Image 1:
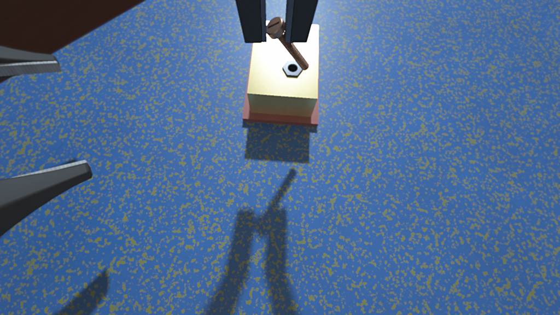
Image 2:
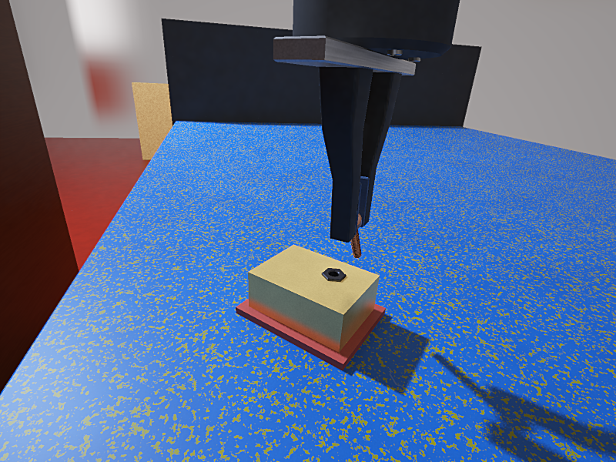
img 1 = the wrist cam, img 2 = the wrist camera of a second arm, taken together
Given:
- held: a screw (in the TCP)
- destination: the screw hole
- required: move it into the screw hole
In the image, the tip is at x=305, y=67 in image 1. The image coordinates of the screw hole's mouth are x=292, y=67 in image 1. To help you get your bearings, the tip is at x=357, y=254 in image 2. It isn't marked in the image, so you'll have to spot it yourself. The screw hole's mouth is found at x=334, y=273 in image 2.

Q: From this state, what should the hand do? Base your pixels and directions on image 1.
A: Tilt the screw's back end 33.0 degrees right and 8.9 degrees farther from the camera, pivoting on its tip. Move the screw 8.1 mm left and 9.0 mm farther from the camera. Then guide it straight in.

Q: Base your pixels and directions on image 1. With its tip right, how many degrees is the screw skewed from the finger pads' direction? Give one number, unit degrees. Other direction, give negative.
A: 34.0
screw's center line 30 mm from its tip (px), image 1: x=279, y=32
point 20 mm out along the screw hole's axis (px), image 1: x=295, y=43
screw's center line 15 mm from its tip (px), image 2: x=354, y=240
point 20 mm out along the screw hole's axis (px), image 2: x=337, y=242
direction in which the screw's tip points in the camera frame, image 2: [0.21, 0.56, 0.80]
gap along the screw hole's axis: 12.8 mm
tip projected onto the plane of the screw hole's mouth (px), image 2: x=354, y=273
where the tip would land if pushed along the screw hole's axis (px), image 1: x=302, y=80
